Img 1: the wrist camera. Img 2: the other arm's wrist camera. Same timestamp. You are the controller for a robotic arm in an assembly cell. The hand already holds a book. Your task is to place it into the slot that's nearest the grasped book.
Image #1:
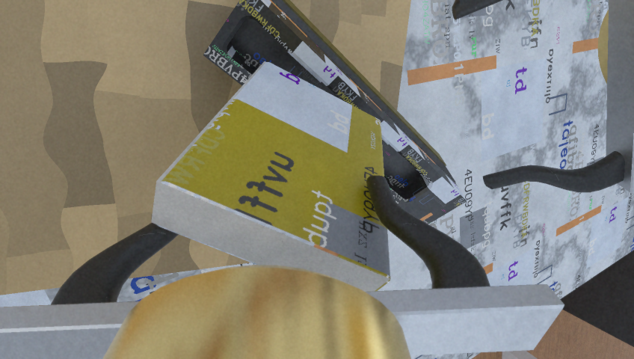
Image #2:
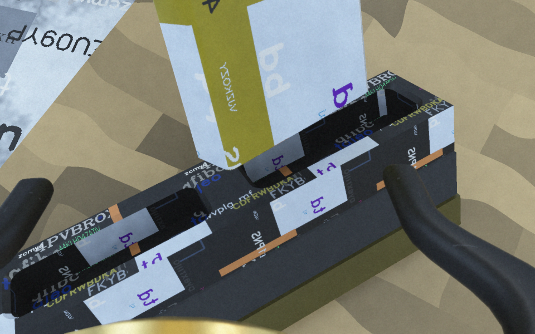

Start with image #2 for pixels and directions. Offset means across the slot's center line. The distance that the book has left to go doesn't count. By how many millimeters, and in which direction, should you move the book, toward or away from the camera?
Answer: 11 mm away from the camera

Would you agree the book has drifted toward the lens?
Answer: Yes

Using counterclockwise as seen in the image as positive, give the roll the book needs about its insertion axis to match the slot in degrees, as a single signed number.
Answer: -17.9

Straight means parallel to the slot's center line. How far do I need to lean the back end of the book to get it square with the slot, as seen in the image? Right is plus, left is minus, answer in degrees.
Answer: -4.3°

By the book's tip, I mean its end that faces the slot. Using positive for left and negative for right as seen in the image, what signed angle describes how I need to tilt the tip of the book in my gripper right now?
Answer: -4.3°

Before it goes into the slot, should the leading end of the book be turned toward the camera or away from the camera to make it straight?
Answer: away

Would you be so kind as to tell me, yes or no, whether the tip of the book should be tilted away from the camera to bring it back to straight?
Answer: Yes

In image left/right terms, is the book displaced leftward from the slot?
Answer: Yes

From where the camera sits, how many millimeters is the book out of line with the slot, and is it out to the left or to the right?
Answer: 15 mm, to the left

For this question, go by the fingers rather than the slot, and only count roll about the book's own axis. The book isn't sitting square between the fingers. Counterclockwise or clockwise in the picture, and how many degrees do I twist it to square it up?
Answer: Counterclockwise, 26.6°

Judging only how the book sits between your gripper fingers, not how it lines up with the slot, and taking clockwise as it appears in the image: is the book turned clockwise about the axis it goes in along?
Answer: Yes
